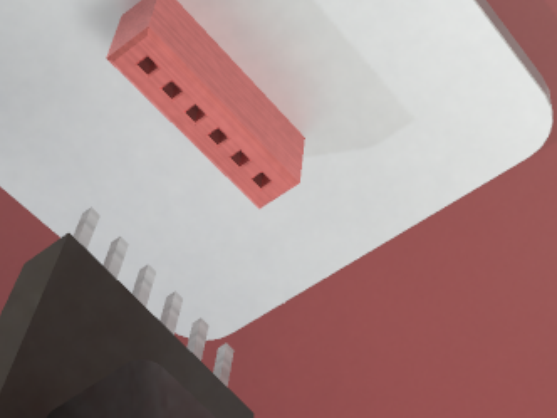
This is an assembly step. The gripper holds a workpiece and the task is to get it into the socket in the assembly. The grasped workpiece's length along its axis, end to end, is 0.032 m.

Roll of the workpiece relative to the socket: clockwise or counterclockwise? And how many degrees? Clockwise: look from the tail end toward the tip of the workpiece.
Clockwise, 1 degree
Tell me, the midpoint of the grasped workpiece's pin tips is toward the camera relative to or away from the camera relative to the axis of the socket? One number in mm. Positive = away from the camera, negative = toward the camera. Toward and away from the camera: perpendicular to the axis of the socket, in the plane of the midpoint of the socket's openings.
-0.5
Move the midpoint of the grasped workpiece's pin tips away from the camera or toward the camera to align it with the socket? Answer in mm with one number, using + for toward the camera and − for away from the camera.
-0.5
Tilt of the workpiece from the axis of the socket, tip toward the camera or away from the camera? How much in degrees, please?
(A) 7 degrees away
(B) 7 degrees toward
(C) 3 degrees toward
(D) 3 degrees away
A
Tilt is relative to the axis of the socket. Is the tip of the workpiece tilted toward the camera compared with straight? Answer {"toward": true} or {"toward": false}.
{"toward": false}
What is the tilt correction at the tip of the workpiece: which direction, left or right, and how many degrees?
Left, 2°
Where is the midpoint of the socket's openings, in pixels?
[206, 126]
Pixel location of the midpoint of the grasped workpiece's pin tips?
[161, 284]
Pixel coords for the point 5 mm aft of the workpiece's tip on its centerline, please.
[148, 329]
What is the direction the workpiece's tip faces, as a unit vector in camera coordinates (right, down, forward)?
[-0.02, -0.59, 0.80]
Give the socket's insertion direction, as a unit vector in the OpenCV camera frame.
[-0.01, -0.69, 0.73]
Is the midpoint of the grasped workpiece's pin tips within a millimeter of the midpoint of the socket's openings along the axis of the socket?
No
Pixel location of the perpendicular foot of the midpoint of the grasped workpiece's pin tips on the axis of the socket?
[169, 292]
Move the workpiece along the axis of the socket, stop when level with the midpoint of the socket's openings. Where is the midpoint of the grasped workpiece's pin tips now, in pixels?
[199, 118]
